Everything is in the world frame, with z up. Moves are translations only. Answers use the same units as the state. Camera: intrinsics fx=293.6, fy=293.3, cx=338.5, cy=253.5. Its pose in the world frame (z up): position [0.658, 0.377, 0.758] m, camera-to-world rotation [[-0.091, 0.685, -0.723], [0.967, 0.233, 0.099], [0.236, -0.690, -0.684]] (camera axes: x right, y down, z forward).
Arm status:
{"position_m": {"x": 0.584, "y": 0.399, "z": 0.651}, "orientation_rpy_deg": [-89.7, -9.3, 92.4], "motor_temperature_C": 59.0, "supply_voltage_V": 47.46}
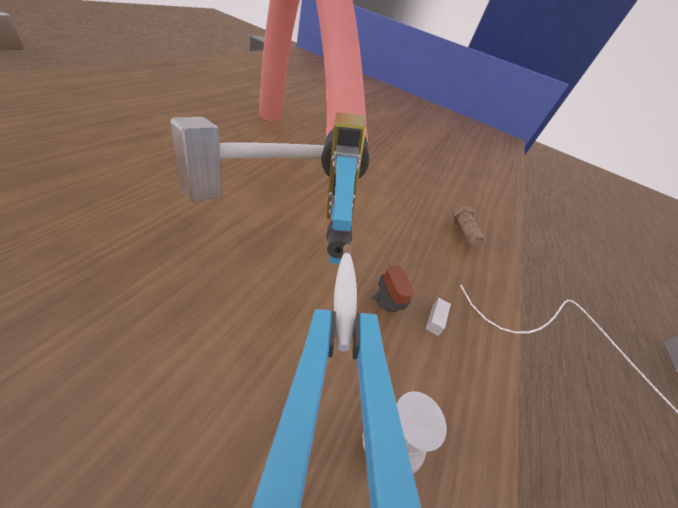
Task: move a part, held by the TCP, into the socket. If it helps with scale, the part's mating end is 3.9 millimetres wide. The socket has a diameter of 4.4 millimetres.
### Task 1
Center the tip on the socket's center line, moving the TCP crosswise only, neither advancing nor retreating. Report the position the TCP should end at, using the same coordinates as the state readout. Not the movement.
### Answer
{"x": 0.585, "y": 0.395, "z": 0.644}
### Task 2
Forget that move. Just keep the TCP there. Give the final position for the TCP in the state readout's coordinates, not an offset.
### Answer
{"x": 0.584, "y": 0.399, "z": 0.651}
